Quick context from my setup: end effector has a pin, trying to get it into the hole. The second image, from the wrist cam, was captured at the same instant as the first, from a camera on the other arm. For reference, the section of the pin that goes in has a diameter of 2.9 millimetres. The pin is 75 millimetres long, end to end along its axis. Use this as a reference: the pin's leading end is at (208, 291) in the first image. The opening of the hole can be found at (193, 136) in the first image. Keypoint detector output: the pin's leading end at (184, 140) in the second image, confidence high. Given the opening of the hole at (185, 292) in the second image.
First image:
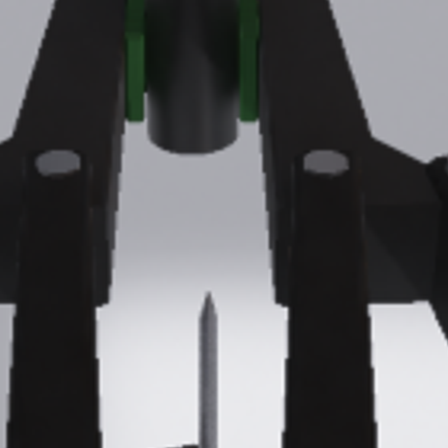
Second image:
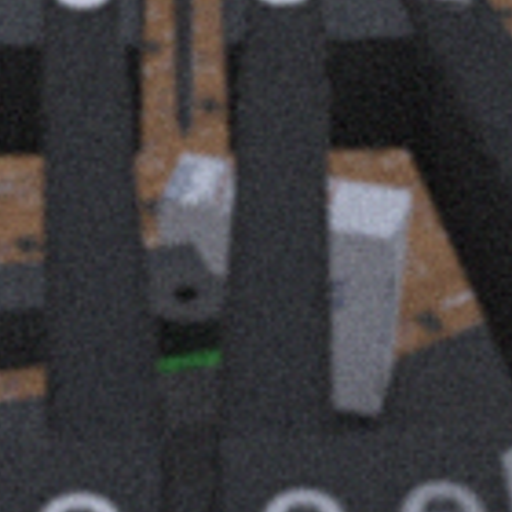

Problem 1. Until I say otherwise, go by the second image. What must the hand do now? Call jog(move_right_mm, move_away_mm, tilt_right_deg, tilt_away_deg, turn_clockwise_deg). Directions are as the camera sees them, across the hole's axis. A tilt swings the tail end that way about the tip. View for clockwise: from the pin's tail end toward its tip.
jog(0.5, -1.8, 2, 1, 0)
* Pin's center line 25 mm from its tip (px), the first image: (208, 430)
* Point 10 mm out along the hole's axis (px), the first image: (194, 200)
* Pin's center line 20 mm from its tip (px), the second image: (182, 14)
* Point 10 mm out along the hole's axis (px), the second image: (186, 237)
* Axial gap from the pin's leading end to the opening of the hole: 0.0253 m
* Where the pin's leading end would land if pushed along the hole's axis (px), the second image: (182, 284)
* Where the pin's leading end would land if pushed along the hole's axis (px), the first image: (206, 135)
